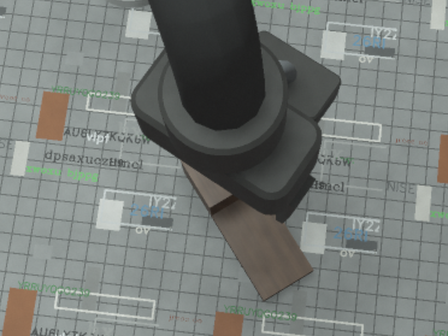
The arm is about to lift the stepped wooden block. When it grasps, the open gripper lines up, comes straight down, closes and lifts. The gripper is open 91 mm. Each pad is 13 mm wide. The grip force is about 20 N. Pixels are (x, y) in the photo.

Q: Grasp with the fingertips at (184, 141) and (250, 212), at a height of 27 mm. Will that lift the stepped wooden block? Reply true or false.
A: true
